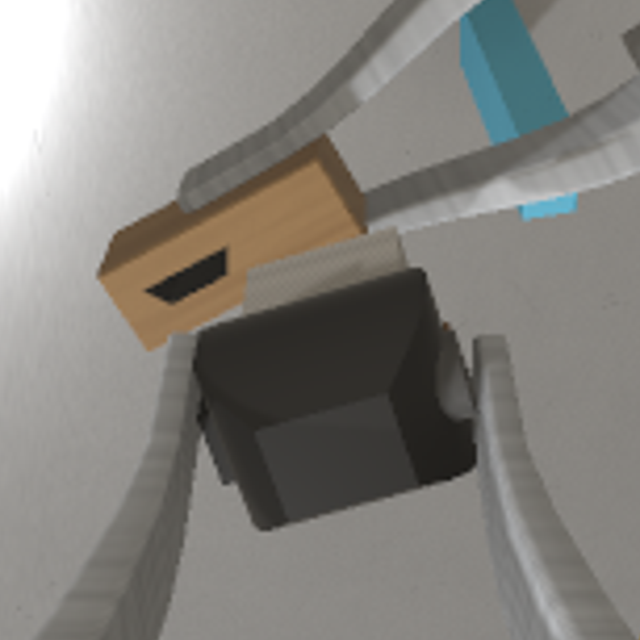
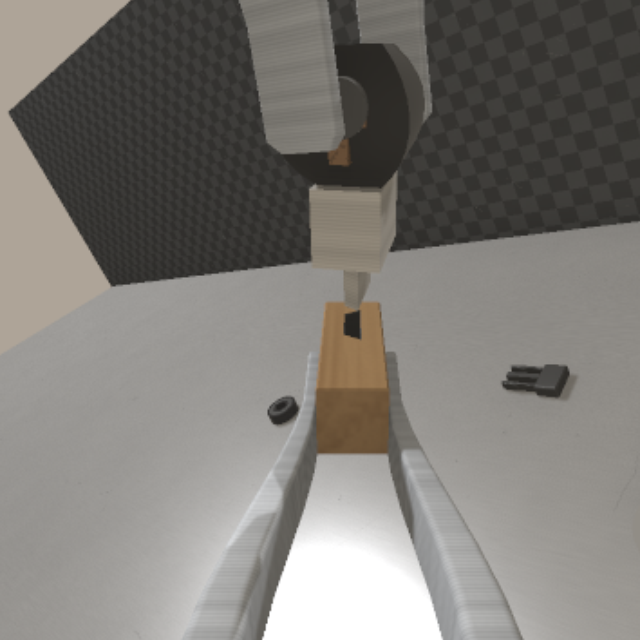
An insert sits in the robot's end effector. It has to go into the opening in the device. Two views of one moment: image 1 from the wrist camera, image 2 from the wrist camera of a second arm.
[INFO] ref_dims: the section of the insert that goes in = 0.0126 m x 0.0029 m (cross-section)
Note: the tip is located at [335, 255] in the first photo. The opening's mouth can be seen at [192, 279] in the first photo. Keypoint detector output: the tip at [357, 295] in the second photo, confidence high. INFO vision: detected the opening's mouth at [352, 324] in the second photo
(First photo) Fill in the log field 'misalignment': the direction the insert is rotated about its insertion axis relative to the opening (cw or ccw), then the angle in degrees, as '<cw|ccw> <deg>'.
cw 12

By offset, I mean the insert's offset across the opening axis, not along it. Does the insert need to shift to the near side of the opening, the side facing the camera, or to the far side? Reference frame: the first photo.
far

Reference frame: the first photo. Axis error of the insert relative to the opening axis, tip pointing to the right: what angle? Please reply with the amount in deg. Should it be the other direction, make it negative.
0
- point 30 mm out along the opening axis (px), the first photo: [164, 387]
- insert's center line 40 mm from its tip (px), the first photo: [336, 431]
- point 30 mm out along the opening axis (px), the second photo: [352, 206]
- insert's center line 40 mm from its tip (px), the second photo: [356, 73]
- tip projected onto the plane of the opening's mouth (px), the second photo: [356, 386]
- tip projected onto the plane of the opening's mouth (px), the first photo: [335, 196]
